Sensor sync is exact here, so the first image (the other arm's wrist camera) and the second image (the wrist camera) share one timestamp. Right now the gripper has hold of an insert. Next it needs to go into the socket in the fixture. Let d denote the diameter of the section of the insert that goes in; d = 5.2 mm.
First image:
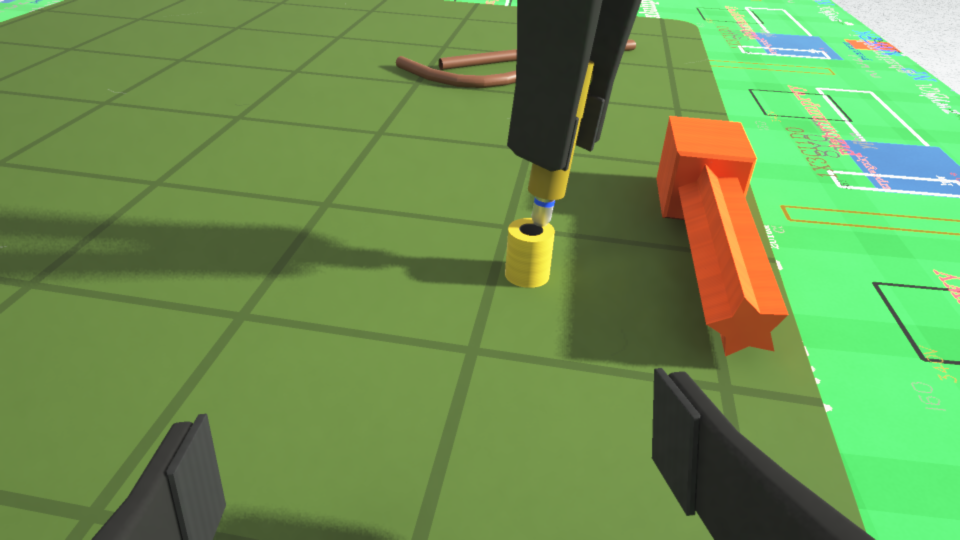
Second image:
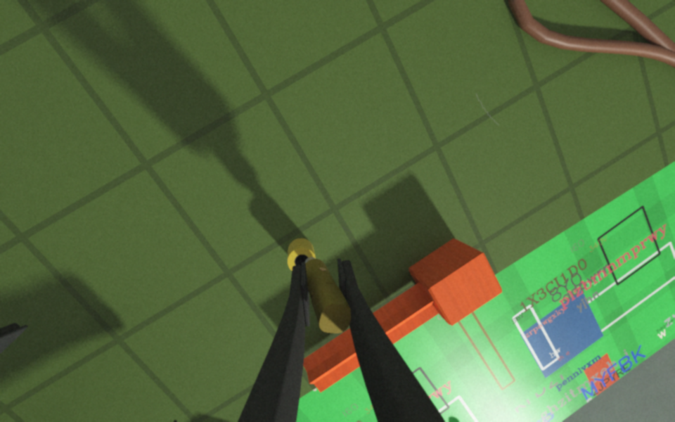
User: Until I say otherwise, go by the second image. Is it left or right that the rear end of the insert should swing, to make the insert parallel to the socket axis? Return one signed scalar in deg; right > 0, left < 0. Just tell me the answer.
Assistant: -6
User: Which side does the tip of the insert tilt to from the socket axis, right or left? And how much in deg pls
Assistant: 6° left
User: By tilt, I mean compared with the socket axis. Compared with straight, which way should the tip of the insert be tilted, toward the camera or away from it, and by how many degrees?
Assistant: Away from the camera, 2°
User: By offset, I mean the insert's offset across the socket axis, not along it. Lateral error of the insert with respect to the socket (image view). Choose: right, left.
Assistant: Right
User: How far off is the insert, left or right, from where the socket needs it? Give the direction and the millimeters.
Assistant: 3.6 mm right
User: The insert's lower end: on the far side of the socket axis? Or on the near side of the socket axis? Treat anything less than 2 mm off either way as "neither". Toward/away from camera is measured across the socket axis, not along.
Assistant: neither
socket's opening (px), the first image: x=531, y=229
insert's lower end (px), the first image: x=539, y=223
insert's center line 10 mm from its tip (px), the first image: x=546, y=188
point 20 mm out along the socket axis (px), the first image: x=538, y=159
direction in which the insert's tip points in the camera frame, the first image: [-0.13, 0.85, 0.51]
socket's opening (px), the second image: x=301, y=261
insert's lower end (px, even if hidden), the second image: x=310, y=261
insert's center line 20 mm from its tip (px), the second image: x=319, y=282
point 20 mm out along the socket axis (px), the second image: x=303, y=281
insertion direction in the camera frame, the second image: [-0.16, -0.19, 0.97]
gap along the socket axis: 0.3 mm
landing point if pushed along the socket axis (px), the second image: x=310, y=261
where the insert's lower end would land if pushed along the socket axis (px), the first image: x=539, y=224
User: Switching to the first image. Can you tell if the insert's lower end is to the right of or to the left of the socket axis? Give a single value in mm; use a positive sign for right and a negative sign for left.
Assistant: +2.1
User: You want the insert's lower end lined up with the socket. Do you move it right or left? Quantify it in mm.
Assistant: 2.1 mm left
